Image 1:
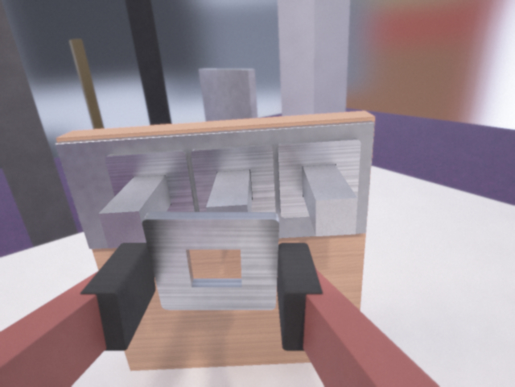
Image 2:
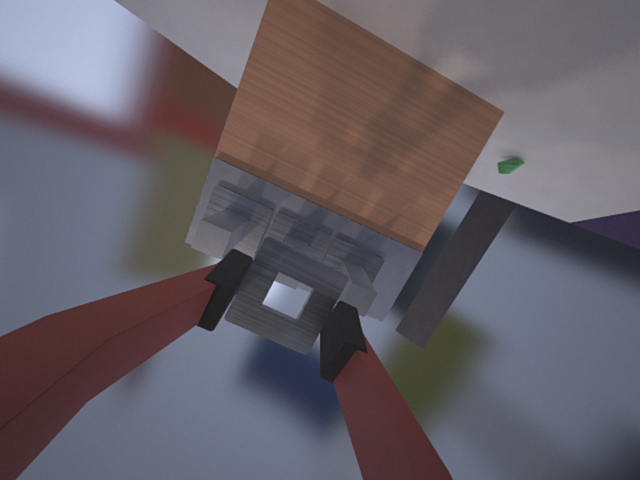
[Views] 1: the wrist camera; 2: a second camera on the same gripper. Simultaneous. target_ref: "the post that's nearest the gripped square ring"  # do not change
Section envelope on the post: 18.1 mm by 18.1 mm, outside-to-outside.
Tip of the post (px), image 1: (228, 224)
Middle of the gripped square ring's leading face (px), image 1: (216, 260)
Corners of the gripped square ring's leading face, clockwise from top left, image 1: (144, 211), (278, 211), (275, 301), (165, 300)
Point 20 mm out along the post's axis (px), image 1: (224, 248)
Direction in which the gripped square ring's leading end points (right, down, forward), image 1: [0.00, -0.54, 0.84]
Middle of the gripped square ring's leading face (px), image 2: (287, 294)
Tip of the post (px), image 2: (288, 271)
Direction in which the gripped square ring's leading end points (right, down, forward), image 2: [-0.12, -0.12, 0.99]
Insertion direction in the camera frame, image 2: [-0.04, -0.26, 0.97]
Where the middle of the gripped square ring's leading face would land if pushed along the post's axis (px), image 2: (291, 273)
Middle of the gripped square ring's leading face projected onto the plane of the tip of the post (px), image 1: (223, 224)

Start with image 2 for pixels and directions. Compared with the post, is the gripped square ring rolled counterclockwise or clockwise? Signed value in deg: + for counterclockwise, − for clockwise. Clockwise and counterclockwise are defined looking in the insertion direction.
-4

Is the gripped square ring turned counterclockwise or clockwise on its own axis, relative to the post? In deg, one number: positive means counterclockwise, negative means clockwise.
-4

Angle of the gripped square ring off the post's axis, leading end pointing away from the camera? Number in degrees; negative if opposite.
9

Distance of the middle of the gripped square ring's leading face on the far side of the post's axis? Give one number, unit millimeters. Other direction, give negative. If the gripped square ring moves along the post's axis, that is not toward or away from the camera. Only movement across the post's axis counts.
1

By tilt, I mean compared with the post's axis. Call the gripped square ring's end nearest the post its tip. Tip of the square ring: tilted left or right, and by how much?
Left by 3°

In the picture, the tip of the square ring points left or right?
left
